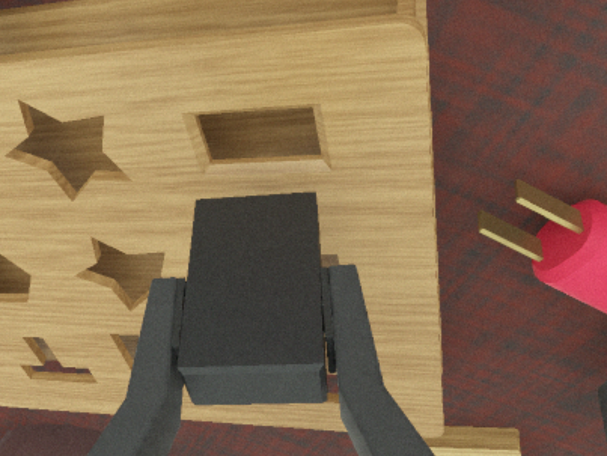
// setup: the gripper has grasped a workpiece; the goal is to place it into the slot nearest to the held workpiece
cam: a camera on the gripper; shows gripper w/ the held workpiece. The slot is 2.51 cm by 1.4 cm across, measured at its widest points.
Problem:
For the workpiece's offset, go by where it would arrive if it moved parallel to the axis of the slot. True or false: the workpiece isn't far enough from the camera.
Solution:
False
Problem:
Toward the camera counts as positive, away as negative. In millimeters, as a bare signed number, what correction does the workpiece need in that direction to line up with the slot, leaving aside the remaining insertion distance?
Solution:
9
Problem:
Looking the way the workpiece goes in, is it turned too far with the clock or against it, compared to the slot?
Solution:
With it
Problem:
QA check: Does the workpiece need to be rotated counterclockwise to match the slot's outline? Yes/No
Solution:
Yes
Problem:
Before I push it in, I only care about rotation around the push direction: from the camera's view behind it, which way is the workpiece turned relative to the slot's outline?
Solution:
Clockwise
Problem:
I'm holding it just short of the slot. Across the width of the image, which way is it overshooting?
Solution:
To the right.
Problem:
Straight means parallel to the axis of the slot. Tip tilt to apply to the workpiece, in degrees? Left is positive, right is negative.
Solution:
-9°
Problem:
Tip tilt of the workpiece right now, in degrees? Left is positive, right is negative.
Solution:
+9°
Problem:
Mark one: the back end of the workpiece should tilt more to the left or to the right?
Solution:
left
